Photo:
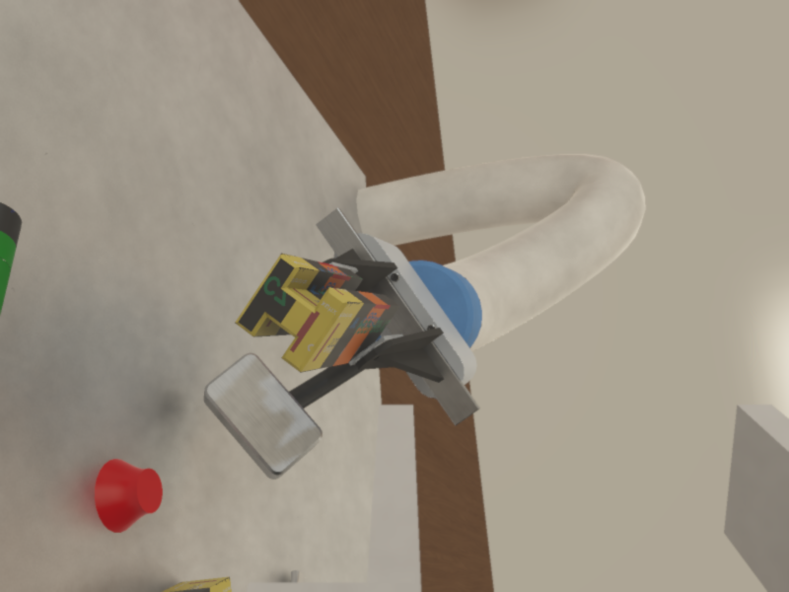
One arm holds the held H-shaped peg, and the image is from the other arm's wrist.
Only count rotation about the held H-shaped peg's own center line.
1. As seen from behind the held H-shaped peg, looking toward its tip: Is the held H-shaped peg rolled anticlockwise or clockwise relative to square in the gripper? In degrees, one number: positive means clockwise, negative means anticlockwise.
19
